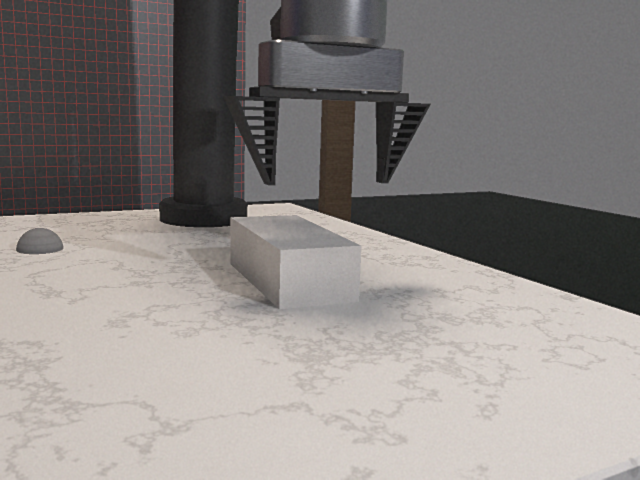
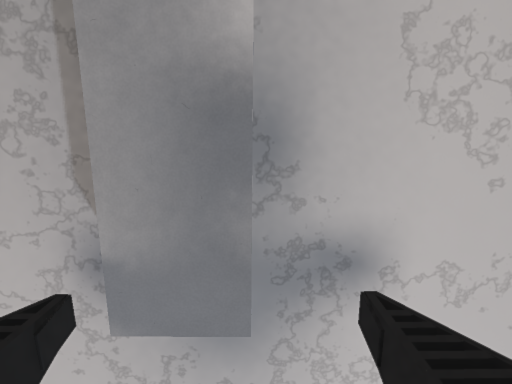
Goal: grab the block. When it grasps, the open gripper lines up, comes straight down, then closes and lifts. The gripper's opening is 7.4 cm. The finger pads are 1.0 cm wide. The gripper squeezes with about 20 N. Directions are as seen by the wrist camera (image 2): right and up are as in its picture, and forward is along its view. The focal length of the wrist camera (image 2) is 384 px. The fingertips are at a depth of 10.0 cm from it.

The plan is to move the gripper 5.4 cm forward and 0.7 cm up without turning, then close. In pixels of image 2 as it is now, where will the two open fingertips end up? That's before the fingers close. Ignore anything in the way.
[138, 252] and [322, 250]

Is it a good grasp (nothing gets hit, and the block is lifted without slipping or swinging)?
No
